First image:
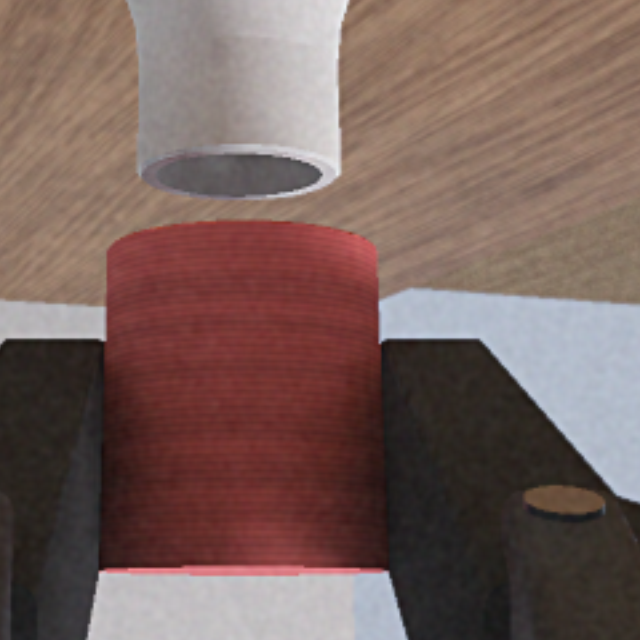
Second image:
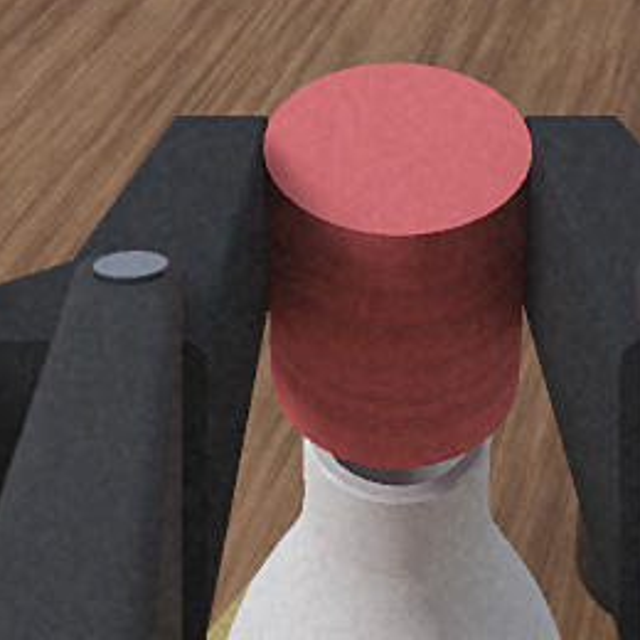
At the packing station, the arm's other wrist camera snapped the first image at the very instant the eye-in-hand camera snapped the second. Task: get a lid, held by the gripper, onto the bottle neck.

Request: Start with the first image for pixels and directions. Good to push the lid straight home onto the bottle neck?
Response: Yes. It's lined up and straight, so push it straight on.
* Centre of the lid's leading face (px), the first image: (241, 250)
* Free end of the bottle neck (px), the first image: (238, 176)
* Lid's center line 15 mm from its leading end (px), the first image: (242, 420)
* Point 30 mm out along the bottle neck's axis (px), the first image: (241, 519)
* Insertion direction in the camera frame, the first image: [0.00, -0.92, 0.39]
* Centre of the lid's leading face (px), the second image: (395, 366)
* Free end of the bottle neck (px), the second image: (397, 420)
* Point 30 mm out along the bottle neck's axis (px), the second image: (399, 180)
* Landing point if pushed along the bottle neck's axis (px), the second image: (394, 418)
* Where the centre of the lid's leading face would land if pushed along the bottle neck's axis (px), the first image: (241, 176)
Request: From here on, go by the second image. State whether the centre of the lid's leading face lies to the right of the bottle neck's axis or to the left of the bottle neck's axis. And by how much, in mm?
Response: 0.2 mm left
